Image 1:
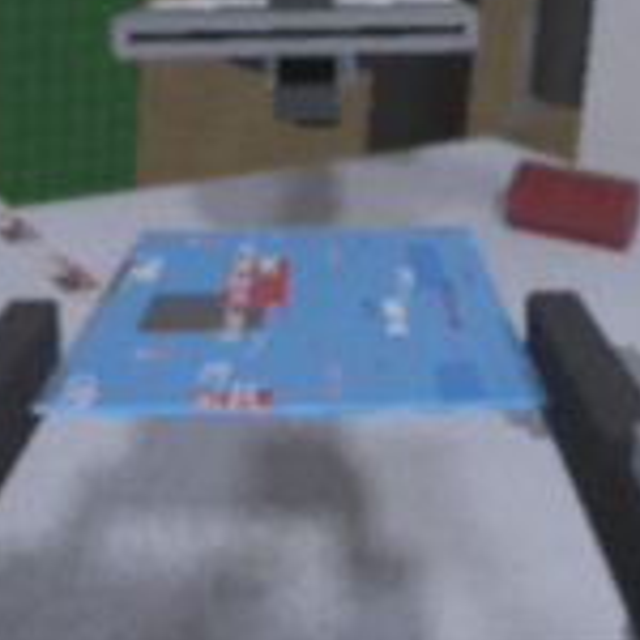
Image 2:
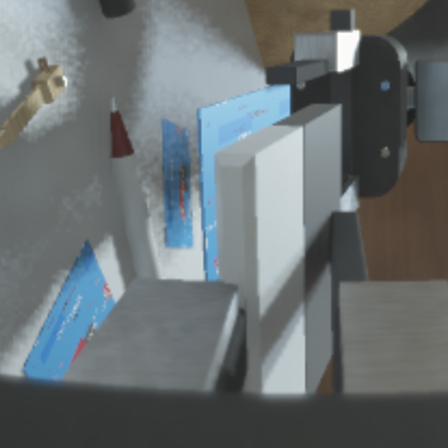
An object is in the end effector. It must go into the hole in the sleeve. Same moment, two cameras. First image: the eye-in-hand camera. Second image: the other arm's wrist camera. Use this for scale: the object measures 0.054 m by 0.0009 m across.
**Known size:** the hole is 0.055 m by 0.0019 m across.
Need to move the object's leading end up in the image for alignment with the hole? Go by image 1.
Yes
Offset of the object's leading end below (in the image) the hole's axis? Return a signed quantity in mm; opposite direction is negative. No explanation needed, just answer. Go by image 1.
32.5
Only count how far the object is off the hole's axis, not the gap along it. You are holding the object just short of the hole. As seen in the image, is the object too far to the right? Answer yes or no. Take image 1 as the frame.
Yes
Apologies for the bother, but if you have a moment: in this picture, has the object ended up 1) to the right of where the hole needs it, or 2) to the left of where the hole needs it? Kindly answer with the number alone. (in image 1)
1
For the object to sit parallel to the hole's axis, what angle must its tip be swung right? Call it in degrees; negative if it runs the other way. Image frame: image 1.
0
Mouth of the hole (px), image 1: x=295, y=33
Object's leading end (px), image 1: x=304, y=230
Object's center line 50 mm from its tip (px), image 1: x=296, y=314
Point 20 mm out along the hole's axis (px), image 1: x=290, y=44
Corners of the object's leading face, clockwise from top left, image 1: x=150, y=230, x=459, y=224, x=459, y=230, x=150, y=235
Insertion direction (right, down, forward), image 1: [0.01, -0.11, 0.99]
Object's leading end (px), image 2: x=202, y=214
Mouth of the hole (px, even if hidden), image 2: x=327, y=226
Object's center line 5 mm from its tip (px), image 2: x=209, y=209
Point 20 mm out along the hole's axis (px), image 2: x=342, y=205
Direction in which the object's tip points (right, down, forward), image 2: [-0.21, 0.14, -0.97]
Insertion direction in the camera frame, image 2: [-0.21, 0.13, -0.97]
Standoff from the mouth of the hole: 0.2 mm
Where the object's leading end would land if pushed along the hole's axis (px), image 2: x=202, y=214
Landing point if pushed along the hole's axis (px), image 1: x=304, y=230
